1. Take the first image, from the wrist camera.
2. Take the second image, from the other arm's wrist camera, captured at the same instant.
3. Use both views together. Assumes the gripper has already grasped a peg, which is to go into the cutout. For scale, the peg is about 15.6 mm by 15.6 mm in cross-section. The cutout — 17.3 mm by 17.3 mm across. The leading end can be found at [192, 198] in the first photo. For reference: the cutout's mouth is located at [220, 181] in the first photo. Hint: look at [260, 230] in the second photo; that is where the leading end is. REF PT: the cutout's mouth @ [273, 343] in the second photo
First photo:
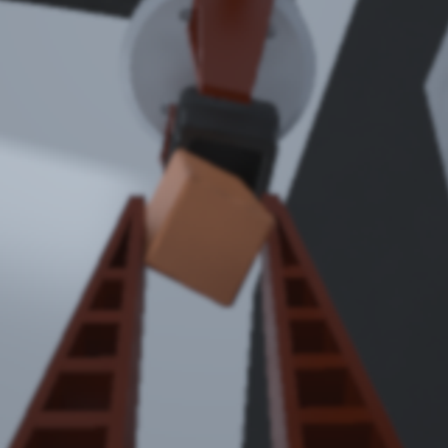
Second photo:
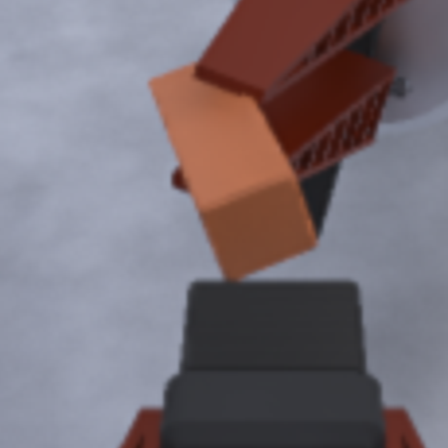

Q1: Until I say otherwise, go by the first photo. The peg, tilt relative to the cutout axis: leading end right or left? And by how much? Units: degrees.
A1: 5 degrees left

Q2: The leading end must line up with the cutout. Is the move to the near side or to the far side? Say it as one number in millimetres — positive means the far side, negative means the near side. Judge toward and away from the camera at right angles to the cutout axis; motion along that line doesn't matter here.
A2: 3.0

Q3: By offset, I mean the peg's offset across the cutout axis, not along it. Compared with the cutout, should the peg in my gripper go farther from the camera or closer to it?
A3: It should go farther from the camera.

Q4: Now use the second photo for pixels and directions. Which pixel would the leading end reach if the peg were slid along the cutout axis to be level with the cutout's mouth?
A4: [258, 309]

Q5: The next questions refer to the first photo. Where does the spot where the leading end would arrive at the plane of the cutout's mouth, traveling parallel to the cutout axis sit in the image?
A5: [196, 167]

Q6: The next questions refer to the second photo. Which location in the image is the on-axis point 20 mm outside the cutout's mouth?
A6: [274, 255]

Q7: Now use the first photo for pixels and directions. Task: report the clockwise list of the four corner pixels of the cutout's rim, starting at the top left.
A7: [191, 138], [265, 153], [249, 223], [175, 208]

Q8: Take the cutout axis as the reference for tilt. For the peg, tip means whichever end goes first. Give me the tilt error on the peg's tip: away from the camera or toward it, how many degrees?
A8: Away from the camera, 15°

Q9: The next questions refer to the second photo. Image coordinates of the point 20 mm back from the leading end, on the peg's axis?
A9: [230, 165]

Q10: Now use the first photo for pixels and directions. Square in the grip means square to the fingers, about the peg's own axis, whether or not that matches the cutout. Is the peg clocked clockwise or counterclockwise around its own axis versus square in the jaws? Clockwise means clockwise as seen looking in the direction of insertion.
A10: clockwise

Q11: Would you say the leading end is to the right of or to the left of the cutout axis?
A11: left

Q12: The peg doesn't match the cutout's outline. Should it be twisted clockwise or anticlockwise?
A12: anticlockwise

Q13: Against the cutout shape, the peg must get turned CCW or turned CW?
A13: CCW

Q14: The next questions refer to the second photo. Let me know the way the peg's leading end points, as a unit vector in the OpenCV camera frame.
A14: [0.27, 0.44, -0.85]

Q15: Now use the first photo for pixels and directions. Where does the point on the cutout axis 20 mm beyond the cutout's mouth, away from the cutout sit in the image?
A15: [219, 217]

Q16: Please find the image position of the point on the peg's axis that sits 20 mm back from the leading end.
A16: [199, 214]
